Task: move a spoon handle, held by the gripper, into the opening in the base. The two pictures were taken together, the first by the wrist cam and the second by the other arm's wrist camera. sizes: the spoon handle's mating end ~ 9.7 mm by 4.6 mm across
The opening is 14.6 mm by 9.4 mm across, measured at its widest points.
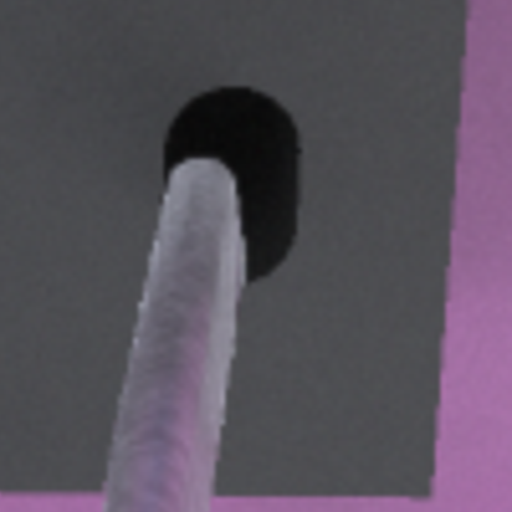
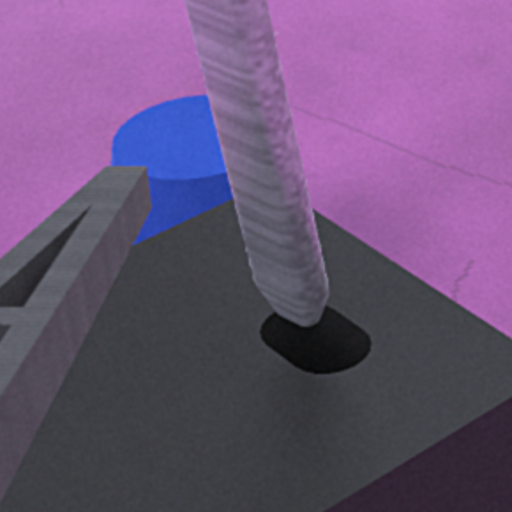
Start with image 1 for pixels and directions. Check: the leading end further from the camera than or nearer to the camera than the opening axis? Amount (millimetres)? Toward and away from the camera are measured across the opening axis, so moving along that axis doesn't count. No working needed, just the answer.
Nearer, 0.5 mm
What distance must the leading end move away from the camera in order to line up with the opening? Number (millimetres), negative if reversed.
0.5
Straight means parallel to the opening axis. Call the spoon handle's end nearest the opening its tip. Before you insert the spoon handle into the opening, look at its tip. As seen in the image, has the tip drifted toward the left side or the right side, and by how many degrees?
The right side, 6 degrees
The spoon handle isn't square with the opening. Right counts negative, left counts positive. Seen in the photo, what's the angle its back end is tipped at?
6°
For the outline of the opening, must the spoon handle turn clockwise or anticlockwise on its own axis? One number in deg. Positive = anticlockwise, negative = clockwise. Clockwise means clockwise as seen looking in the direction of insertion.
-9
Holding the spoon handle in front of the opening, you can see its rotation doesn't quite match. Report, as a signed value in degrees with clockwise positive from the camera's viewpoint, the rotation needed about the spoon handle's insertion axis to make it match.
+9 degrees
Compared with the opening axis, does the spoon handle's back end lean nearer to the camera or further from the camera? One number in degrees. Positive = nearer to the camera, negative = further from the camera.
-1
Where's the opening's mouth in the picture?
(230, 188)
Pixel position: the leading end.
(209, 204)
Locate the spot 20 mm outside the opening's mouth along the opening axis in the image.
(243, 294)
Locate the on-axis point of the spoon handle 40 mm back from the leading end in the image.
(164, 461)
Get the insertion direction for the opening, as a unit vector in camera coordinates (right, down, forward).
[0.03, -0.47, 0.88]
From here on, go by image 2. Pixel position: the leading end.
(298, 312)
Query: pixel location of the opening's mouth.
(315, 337)
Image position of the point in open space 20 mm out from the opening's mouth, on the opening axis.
(295, 188)
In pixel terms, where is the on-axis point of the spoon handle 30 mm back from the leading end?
(246, 91)
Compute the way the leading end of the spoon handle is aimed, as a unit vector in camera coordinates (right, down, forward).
[0.07, 0.78, 0.62]
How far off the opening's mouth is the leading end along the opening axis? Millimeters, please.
4.2 mm
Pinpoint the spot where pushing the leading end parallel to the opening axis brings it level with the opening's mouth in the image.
(302, 342)
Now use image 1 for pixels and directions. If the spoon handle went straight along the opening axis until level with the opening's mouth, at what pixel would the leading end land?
(207, 183)
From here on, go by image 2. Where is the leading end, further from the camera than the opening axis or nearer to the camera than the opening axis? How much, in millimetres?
Nearer, 0.6 mm
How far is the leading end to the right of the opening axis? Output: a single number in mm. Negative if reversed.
-1.5
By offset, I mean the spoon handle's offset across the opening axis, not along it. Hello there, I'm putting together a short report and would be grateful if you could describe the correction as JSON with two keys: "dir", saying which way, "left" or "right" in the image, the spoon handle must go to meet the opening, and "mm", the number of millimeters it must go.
{"dir": "right", "mm": 1.5}
